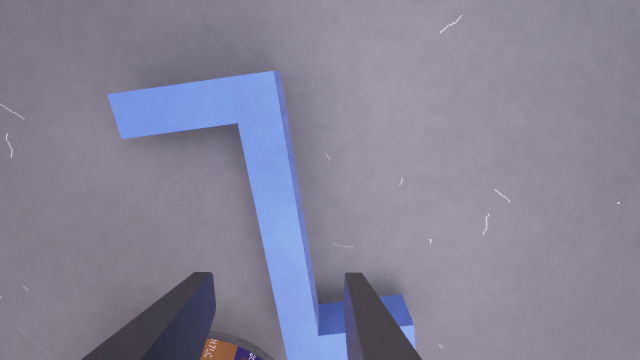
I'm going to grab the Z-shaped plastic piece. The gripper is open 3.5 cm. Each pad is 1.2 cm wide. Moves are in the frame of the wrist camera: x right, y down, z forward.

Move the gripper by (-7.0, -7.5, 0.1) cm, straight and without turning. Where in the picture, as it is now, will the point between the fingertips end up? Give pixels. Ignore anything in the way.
(24, 15)

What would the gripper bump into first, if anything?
Nothing
